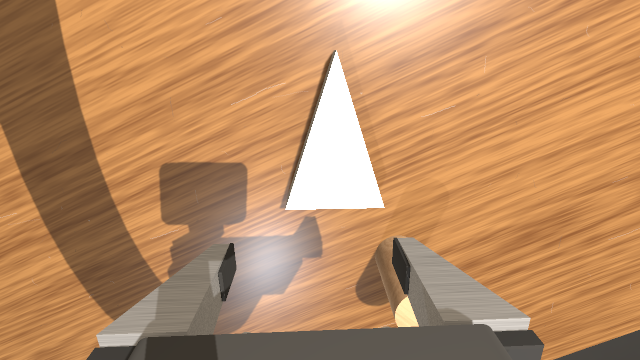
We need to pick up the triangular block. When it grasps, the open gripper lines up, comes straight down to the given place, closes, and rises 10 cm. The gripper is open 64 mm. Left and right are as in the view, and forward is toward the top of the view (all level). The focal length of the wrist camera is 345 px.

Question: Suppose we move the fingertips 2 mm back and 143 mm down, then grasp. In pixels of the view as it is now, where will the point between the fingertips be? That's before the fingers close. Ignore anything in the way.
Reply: (311, 158)

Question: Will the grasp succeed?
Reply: No
